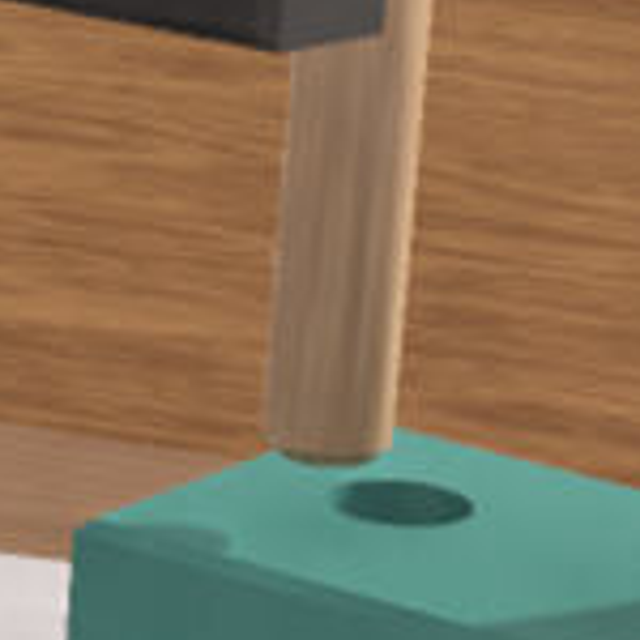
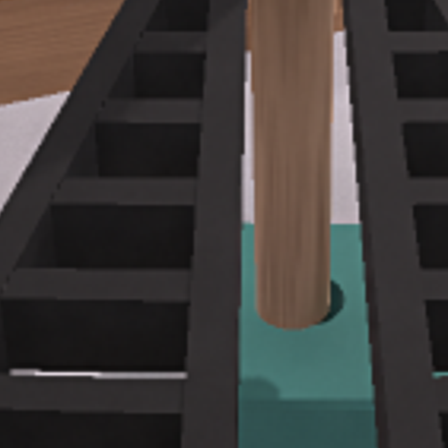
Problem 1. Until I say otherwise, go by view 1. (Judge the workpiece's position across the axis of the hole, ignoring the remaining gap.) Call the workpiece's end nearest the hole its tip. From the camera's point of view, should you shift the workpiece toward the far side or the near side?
The far side
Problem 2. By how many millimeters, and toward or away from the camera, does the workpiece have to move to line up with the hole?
6.2 mm away from the camera.
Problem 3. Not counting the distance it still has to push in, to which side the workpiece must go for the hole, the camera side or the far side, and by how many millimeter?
To the far side, 6.2 mm.
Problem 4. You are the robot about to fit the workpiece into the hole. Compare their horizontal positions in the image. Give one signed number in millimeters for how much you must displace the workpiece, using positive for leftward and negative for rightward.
-5.3 mm
